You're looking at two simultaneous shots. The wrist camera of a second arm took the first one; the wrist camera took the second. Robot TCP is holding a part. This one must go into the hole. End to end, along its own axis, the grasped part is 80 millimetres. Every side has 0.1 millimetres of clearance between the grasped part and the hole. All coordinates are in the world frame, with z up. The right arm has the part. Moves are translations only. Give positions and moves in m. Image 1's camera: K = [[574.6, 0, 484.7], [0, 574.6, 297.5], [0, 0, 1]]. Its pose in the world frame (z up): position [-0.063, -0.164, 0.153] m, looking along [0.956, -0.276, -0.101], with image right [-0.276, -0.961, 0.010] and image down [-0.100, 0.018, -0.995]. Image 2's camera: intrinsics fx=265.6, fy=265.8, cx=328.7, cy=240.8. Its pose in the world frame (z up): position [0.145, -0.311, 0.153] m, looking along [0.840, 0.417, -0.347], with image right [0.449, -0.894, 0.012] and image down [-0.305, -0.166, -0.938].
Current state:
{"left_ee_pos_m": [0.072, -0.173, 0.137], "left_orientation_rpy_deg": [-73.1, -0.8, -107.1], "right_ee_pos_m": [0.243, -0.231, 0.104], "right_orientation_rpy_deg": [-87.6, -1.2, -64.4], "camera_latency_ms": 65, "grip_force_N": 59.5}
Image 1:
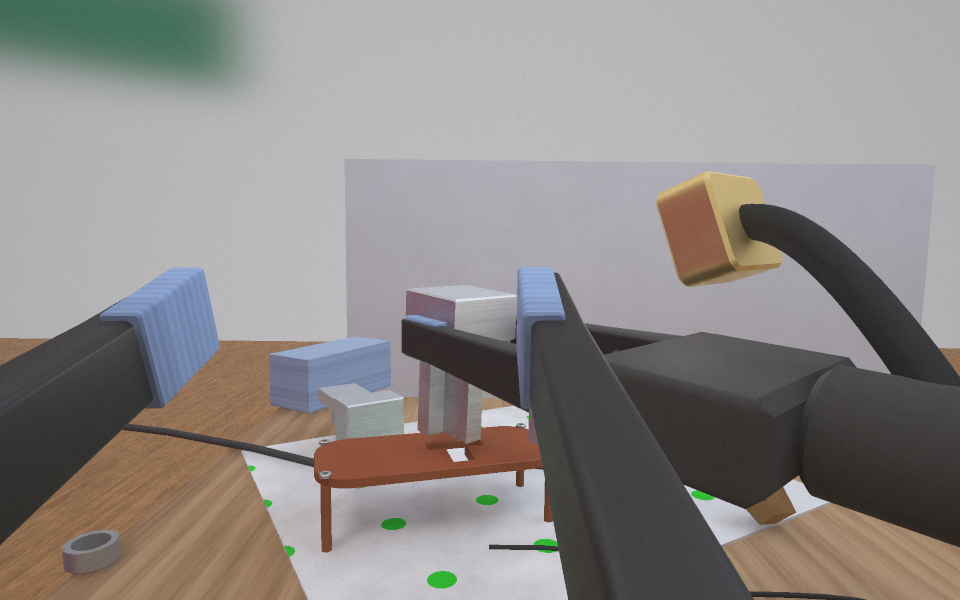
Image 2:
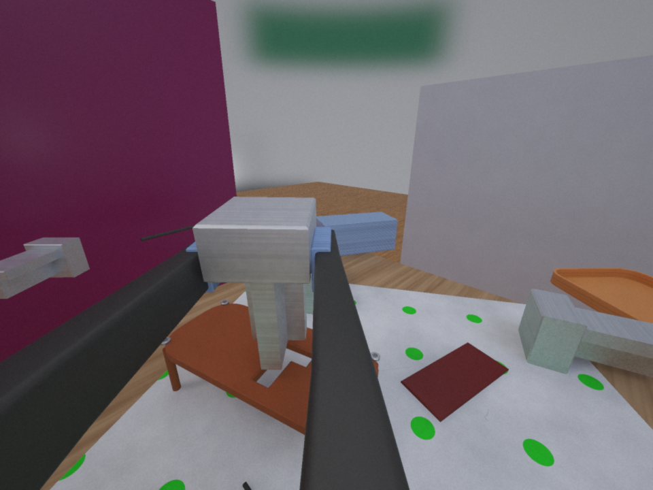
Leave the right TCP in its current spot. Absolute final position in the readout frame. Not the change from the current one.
[0.243, -0.231, 0.104]

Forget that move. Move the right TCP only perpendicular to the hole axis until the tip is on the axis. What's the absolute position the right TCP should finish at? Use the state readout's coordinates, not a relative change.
[0.242, -0.232, 0.104]
